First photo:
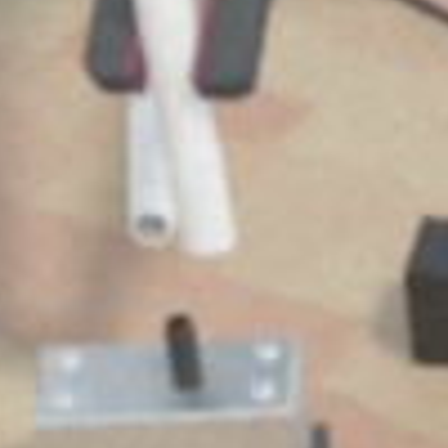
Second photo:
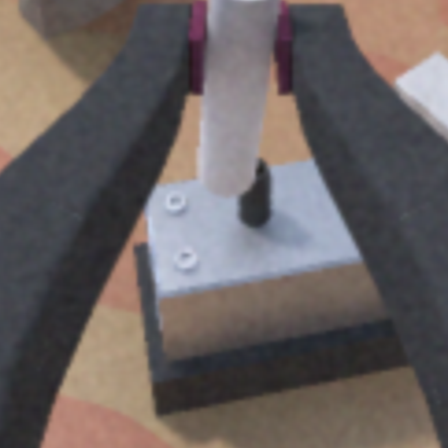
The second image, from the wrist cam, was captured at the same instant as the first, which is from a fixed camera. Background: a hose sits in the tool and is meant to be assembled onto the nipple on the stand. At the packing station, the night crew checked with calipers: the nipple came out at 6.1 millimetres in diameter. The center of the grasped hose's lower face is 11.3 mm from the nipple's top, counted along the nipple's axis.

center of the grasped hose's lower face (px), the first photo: [208, 242]
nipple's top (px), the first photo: [177, 321]
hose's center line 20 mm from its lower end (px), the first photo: [189, 140]
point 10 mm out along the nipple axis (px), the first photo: [170, 275]
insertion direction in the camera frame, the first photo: [0.05, 0.72, 0.70]
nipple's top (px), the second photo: [255, 168]
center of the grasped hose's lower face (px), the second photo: [226, 171]
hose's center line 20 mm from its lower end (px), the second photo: [233, 103]
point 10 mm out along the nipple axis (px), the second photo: [255, 133]
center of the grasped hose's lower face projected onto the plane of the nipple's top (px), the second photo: [227, 211]
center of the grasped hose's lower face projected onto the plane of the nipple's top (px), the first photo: [216, 294]
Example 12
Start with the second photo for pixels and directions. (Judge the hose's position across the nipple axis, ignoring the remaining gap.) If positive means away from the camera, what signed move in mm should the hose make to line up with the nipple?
+9 mm
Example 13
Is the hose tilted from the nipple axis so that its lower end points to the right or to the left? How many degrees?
left, 4 degrees
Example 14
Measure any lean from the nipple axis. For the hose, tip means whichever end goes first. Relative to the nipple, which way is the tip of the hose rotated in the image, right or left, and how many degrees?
Left, 4 degrees
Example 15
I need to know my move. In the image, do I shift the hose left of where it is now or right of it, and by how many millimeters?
Right of it, 5 mm
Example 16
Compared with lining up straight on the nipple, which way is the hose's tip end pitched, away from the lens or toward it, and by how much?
Away from the lens, 6°
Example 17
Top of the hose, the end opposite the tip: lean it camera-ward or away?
Away
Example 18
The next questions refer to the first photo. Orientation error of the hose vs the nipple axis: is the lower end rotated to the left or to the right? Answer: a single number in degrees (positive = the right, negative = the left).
1
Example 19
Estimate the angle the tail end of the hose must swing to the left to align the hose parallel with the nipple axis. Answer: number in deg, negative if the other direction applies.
-1
